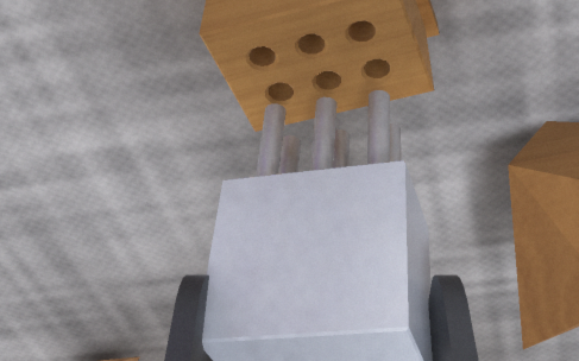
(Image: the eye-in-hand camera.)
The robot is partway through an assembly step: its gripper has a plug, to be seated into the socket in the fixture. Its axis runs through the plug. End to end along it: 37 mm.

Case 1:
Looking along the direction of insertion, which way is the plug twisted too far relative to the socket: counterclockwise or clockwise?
clockwise
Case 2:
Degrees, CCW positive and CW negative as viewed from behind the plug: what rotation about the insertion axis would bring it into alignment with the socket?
4°
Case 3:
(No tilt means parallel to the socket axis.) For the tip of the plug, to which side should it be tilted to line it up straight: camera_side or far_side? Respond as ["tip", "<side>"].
["tip", "far_side"]
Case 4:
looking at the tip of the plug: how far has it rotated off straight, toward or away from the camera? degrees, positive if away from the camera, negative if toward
-6°
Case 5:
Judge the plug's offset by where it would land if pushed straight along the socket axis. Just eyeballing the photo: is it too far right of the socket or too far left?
It's too far right.
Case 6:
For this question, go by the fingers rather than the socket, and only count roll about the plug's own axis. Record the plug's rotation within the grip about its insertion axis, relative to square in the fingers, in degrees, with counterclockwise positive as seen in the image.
+15°
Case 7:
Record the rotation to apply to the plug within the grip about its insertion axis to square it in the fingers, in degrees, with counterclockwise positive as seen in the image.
-15°
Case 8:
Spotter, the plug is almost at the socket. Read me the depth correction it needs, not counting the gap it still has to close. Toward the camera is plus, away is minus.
+5.7 mm
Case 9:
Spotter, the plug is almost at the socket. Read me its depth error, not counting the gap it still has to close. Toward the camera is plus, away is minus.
-5.7 mm
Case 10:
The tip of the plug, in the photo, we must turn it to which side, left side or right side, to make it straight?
left
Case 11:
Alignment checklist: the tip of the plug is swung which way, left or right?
right
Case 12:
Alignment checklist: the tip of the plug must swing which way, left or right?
left
